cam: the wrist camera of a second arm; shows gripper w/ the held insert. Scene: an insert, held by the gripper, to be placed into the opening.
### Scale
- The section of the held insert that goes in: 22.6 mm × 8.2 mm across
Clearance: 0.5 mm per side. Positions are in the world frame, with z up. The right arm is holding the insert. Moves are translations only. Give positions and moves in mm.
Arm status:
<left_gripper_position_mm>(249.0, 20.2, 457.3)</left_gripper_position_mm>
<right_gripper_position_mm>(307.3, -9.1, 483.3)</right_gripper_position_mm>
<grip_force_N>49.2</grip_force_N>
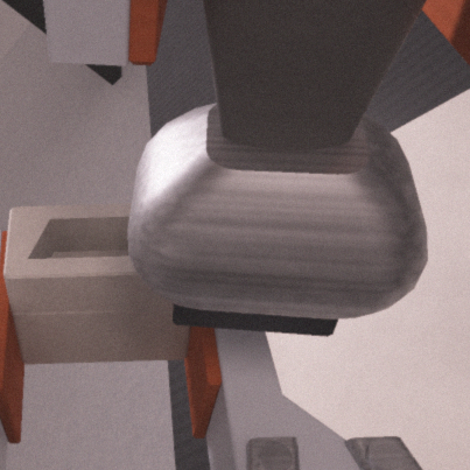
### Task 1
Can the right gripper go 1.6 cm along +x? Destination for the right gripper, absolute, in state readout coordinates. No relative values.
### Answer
(323.3, -9.1, 483.3)
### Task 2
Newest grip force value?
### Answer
49.2 N
